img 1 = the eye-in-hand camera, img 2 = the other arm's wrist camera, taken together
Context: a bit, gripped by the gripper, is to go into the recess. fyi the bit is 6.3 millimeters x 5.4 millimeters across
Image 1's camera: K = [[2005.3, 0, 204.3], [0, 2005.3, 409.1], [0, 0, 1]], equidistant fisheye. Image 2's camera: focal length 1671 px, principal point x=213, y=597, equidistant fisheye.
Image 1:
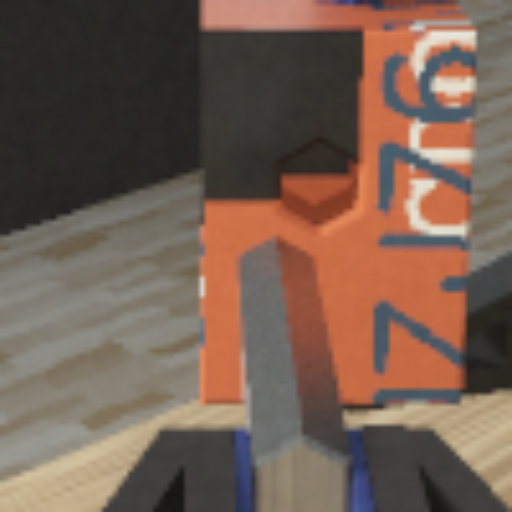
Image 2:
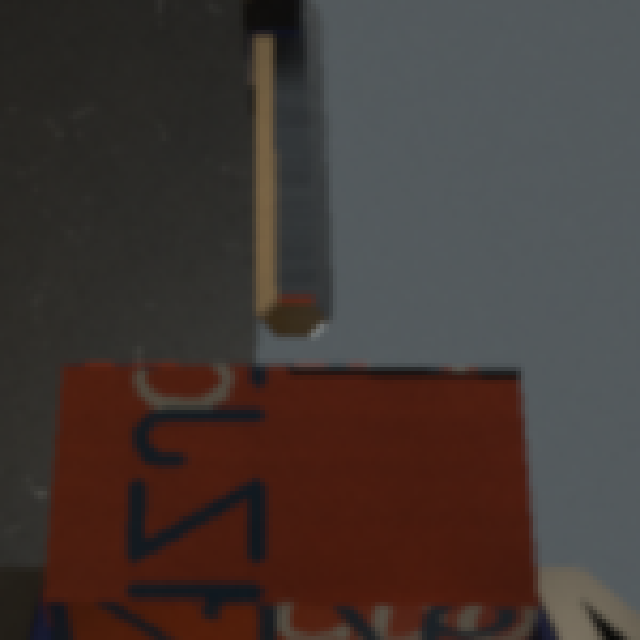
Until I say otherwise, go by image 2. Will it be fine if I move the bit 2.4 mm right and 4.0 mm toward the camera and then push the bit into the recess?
Yes. It's already straight, so go ahead.
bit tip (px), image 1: x=274, y=275
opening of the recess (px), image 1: x=320, y=187
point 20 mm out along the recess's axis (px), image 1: x=335, y=262
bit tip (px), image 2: x=295, y=320
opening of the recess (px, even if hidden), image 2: x=328, y=458
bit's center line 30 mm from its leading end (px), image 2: x=288, y=62
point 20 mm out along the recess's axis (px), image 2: x=324, y=250
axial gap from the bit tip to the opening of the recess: 15.9 mm
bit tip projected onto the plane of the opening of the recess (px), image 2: x=295, y=486
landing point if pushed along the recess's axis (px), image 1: x=268, y=215
